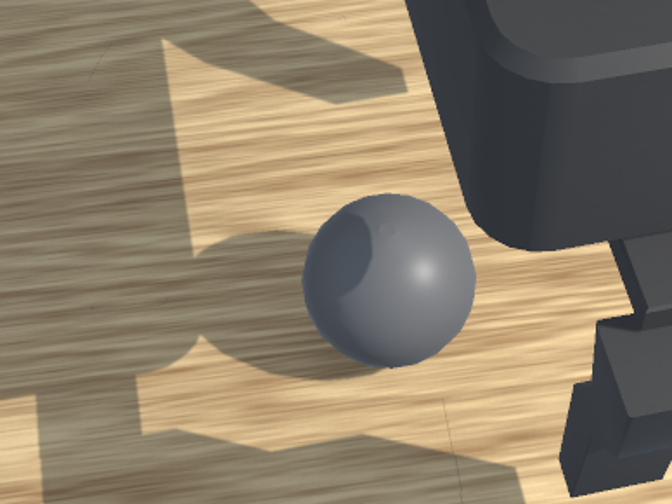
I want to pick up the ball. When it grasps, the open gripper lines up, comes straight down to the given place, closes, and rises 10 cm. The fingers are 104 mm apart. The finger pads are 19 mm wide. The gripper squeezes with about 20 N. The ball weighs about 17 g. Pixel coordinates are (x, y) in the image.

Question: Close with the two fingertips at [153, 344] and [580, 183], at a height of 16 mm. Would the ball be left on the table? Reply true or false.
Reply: false
